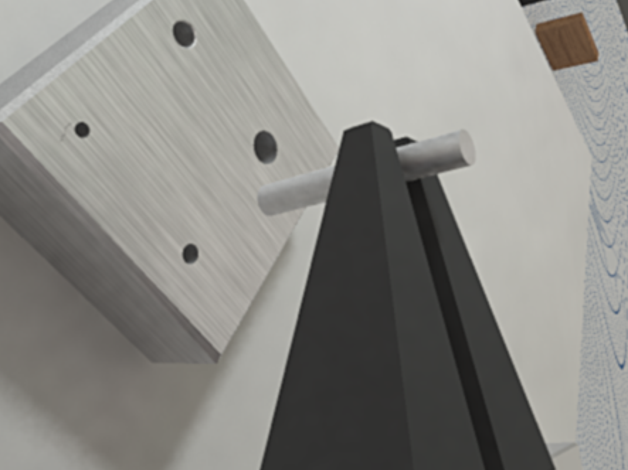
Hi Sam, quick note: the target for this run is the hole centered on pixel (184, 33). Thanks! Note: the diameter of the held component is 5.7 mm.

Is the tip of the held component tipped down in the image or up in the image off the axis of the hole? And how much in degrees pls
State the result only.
Down, 5 degrees

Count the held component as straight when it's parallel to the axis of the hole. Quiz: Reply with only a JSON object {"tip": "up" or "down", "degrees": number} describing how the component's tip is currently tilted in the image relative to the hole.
{"tip": "down", "degrees": 5}

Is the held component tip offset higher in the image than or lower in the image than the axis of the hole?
Lower

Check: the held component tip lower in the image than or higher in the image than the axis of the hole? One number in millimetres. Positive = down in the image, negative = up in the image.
+36

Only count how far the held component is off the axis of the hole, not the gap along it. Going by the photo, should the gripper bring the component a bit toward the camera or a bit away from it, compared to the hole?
A bit away from the camera, 16 mm.

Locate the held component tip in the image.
(268, 200)

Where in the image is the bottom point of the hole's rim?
(188, 47)

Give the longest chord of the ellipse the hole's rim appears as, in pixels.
28 px

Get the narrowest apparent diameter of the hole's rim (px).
20 px

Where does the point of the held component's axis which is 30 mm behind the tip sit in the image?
(411, 162)

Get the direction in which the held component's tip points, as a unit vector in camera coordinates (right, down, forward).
[-0.86, 0.27, 0.44]

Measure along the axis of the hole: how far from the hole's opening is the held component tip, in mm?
25 mm

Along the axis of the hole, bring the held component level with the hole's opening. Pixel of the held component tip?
(172, 214)

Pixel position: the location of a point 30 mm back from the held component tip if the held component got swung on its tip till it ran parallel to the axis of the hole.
(411, 179)
